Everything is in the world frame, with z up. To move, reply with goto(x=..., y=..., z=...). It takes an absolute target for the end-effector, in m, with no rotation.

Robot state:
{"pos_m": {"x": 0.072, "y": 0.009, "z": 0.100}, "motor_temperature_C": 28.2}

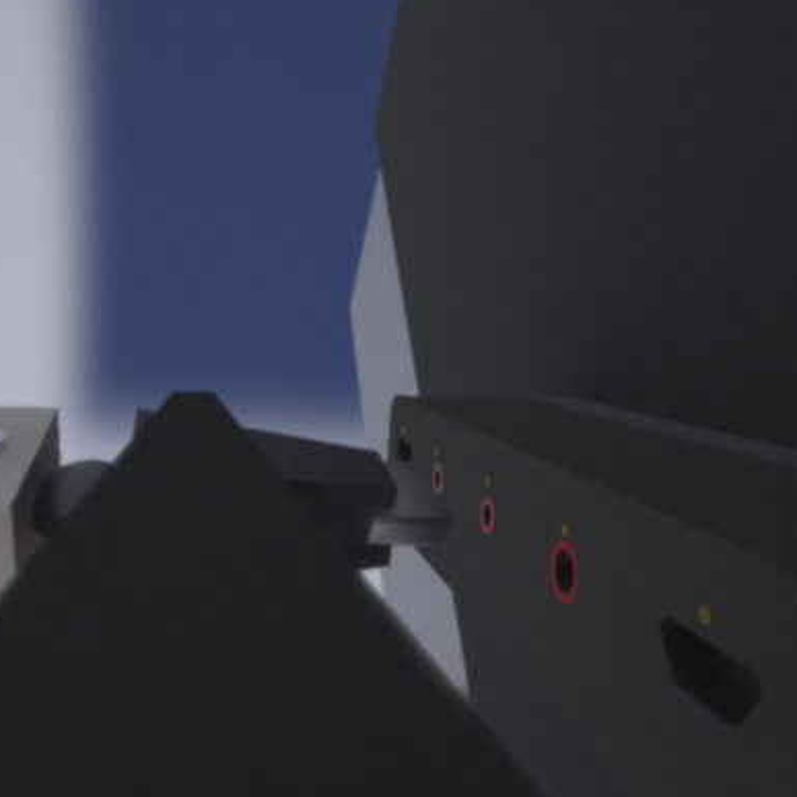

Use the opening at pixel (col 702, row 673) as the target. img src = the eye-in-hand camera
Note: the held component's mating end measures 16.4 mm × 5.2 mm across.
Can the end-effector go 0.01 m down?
goto(x=0.072, y=0.009, z=0.090)
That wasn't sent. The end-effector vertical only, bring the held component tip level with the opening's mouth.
goto(x=0.072, y=0.009, z=0.071)
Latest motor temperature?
28.2 C
